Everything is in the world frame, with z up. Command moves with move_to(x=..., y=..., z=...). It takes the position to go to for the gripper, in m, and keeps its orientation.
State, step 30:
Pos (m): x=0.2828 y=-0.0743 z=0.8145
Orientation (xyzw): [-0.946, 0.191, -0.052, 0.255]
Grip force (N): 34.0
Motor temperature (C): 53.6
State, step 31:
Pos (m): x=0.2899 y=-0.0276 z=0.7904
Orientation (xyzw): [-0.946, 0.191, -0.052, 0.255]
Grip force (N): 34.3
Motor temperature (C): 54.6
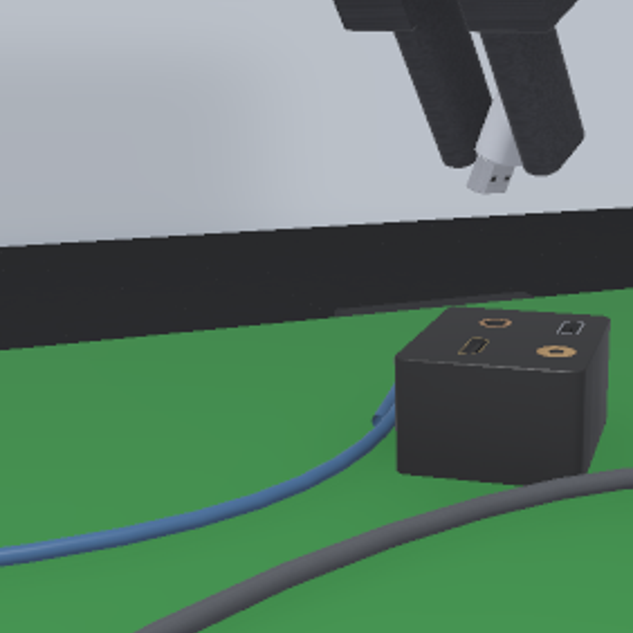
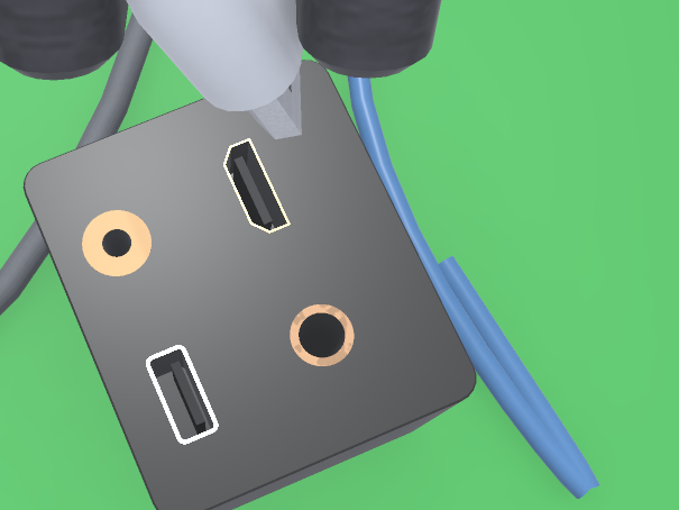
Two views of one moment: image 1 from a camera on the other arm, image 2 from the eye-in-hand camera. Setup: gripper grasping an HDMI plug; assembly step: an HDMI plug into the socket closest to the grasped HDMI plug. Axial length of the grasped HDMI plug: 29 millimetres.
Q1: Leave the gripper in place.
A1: move_to(x=0.2899, y=-0.0276, z=0.7904)
